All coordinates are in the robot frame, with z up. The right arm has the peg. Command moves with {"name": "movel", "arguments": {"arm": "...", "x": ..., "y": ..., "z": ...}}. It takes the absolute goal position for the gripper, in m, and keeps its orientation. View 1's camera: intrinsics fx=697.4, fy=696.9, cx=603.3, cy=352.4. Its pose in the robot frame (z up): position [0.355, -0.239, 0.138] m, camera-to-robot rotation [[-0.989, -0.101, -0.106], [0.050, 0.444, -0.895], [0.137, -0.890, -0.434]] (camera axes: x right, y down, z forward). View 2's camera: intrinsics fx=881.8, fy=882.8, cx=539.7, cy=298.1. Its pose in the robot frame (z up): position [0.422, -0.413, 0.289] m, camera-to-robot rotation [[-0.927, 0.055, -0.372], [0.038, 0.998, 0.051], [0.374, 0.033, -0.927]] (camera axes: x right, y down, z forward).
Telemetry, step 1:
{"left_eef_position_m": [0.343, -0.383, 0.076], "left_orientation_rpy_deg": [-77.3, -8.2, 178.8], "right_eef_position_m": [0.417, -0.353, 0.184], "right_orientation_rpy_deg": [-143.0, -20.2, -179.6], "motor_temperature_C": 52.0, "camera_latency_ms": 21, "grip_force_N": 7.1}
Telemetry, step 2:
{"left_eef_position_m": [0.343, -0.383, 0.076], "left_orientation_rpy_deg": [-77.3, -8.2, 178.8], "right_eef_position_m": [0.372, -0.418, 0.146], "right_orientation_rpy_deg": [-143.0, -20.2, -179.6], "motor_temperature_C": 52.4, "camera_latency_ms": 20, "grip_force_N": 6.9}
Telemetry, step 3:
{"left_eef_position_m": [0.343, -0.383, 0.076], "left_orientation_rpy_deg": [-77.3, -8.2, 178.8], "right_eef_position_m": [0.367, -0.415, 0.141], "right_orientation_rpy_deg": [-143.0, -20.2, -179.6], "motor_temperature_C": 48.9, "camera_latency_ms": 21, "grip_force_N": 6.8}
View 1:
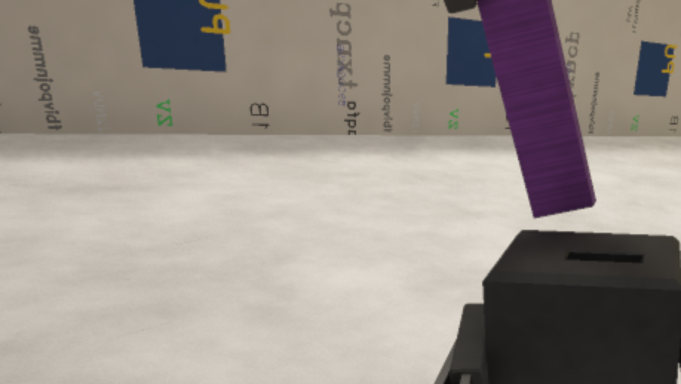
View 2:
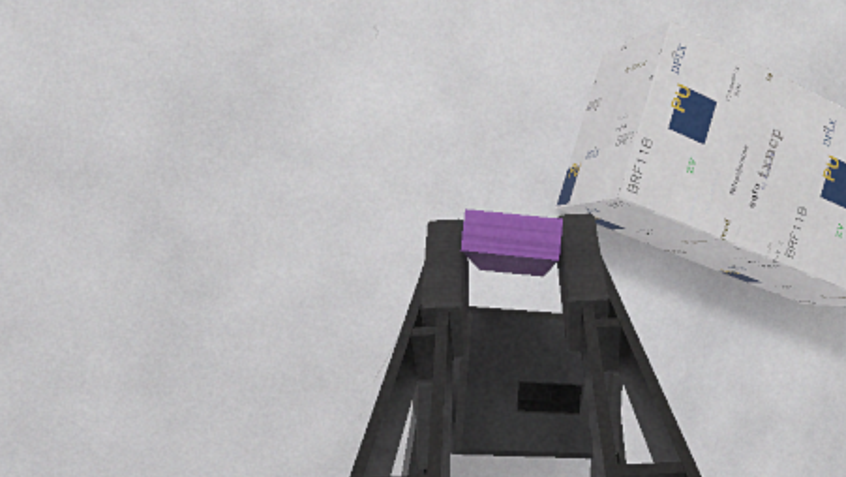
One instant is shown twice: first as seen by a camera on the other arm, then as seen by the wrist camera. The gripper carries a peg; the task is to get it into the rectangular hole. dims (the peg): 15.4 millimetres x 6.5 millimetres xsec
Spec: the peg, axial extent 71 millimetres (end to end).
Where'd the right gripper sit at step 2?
[0.372, -0.418, 0.146]

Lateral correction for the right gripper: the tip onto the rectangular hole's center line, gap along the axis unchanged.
{"name": "movel", "arguments": {"arm": "right", "x": 0.359, "y": -0.381, "z": 0.143}}

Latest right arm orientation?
[-143.0, -20.2, -179.6]
